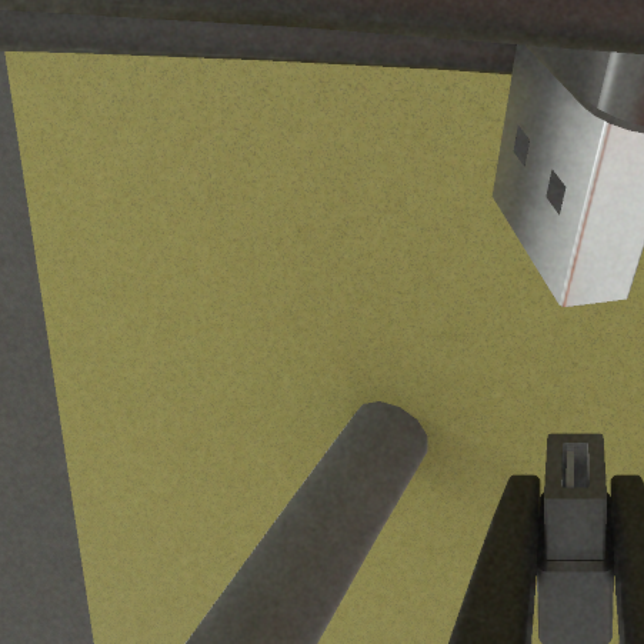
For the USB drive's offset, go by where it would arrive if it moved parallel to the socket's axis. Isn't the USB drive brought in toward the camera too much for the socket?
Yes
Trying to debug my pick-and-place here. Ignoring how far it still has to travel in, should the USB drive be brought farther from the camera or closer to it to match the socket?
Farther
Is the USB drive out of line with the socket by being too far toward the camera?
Yes
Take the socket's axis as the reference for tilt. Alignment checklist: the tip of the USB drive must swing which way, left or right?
right
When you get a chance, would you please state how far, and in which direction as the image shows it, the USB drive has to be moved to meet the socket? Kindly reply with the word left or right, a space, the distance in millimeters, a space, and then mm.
right 2 mm
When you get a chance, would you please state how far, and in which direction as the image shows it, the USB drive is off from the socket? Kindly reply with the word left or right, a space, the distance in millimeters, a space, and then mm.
left 2 mm
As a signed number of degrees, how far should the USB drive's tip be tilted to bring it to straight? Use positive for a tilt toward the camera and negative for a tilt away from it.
+13°
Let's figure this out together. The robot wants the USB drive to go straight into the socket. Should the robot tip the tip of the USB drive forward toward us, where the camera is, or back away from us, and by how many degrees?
Forward toward us, 13 degrees.
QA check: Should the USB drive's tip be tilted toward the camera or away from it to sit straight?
The tip should be tilted 13° toward the camera.
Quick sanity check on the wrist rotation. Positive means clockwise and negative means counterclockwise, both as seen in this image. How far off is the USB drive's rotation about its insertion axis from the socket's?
-26°
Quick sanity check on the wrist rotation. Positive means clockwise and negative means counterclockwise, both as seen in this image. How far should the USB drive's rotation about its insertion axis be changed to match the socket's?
26°
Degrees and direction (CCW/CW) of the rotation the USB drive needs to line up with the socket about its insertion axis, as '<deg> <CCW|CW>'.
26 CW
